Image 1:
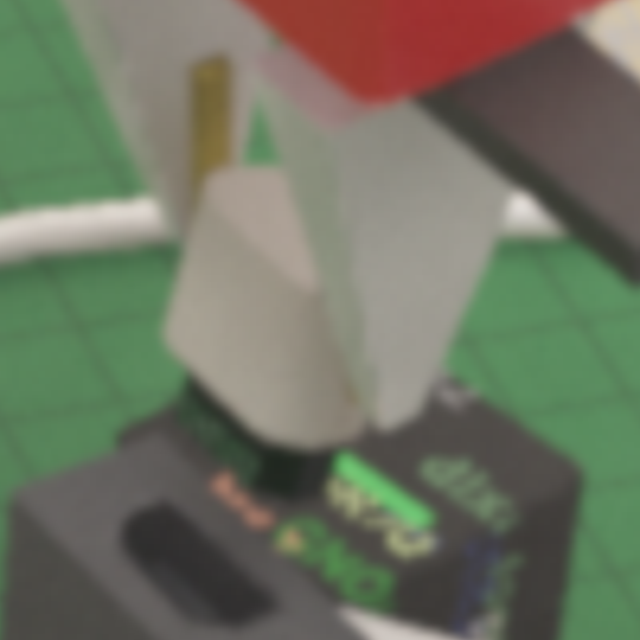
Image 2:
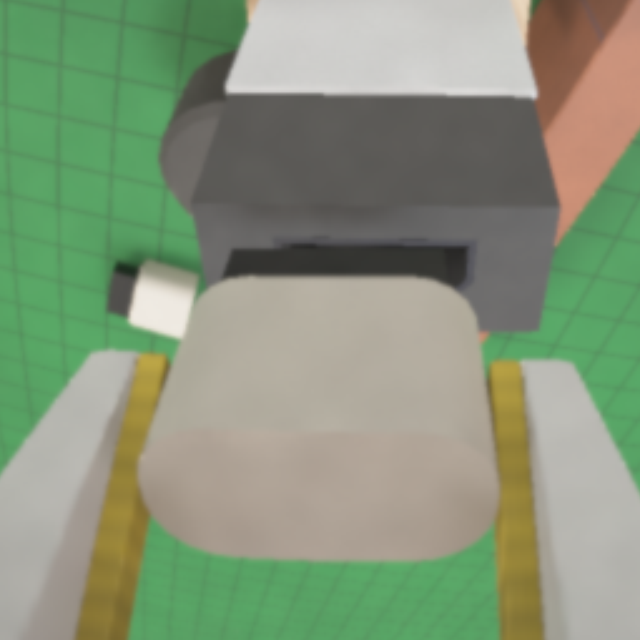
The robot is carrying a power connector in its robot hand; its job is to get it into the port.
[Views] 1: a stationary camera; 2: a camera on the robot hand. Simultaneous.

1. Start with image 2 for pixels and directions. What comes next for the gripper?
Swing the power connector's rear end 10 degrees away from the camera, pivoting on its leading end. Move the power connector 3.6 mm right and 7.6 mm away from the camera. Then push it straight in.

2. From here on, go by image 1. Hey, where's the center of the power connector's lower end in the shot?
[242, 450]

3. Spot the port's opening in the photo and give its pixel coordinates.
[188, 565]

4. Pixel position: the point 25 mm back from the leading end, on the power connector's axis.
[299, 248]

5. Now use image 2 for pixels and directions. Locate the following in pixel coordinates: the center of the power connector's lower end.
[338, 283]

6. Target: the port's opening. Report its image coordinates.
[375, 273]

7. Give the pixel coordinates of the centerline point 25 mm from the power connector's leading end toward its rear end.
[318, 481]

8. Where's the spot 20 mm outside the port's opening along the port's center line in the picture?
[369, 421]

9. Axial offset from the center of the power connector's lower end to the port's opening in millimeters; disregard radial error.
9.8 mm

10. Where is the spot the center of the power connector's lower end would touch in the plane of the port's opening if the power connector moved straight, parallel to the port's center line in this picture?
[345, 217]

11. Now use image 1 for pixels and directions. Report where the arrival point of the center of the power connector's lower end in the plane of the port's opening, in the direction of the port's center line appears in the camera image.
[234, 524]

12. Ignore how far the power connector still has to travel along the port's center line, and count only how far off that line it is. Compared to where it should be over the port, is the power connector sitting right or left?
right

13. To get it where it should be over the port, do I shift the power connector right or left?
left
